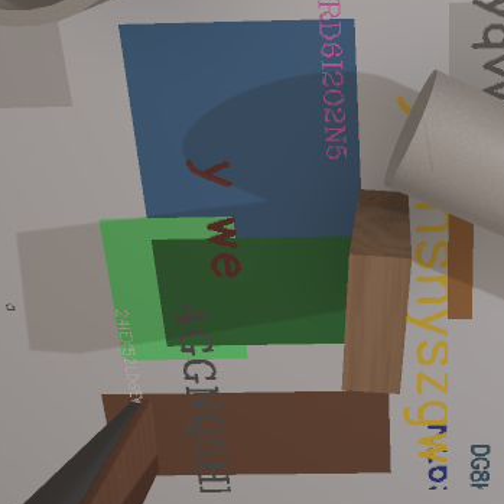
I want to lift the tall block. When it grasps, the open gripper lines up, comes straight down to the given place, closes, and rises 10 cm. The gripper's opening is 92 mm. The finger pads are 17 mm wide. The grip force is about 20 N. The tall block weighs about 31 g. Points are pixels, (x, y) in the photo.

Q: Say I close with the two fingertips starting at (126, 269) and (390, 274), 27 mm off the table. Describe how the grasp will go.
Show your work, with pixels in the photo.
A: Way in: a finger hits the tall block at (391, 300).
Answer: A finger hits the tall block on the way in.
